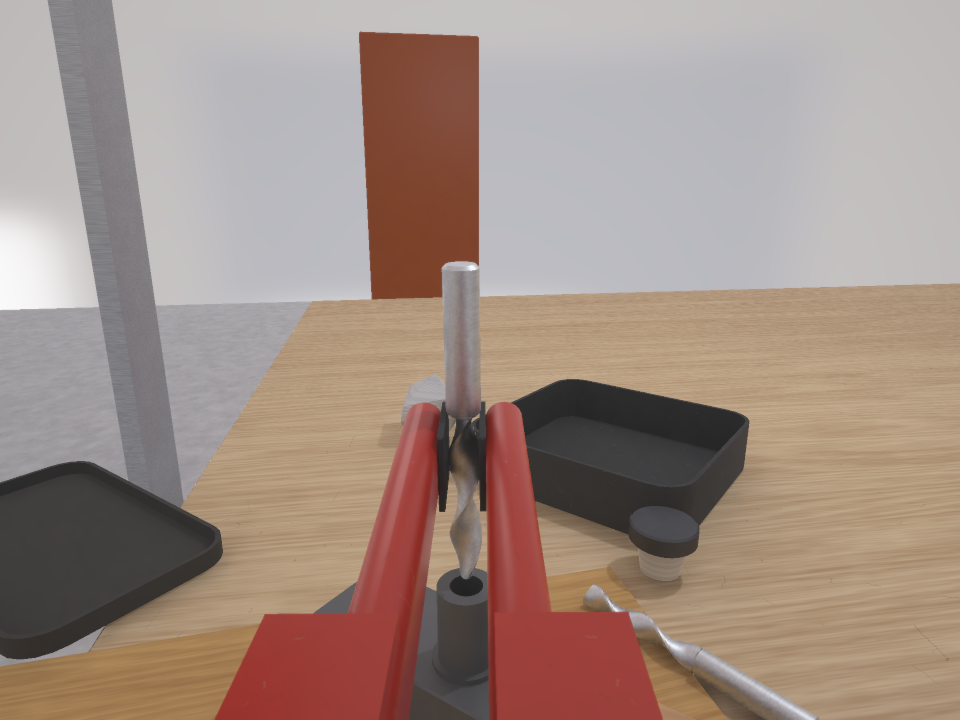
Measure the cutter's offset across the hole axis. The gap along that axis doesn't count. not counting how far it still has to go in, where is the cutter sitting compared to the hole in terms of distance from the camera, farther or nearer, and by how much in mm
farther, 5 mm

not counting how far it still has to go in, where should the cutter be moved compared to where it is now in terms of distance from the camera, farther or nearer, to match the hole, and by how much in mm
nearer, 5 mm

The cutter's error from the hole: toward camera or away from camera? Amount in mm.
Away from camera, 5 mm.

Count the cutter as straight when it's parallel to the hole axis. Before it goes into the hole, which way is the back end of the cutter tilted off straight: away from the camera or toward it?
The back end is tilted 3° toward the camera.

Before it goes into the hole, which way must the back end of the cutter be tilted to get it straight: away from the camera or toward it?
The back end must be tilted 3° away from the camera.

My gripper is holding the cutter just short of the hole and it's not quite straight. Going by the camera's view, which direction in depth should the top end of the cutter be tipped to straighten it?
Away from the camera
